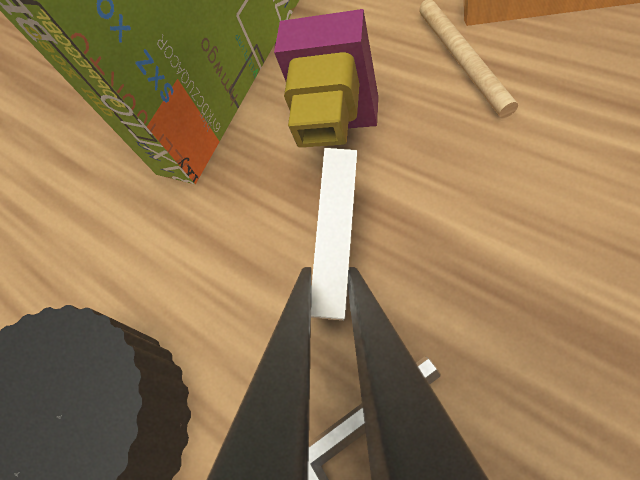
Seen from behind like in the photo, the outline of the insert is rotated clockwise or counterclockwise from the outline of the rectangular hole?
clockwise
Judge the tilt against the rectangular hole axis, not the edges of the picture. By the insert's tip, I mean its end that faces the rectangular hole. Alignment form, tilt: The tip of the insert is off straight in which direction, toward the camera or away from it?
The tip is off straight by 12° toward the camera.
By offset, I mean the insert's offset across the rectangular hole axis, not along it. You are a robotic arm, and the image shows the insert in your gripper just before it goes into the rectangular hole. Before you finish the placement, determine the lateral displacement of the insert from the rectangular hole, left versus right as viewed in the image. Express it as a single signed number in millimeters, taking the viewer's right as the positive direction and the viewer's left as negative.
+5.8 mm
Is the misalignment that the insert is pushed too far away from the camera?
Yes
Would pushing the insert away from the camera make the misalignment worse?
Yes
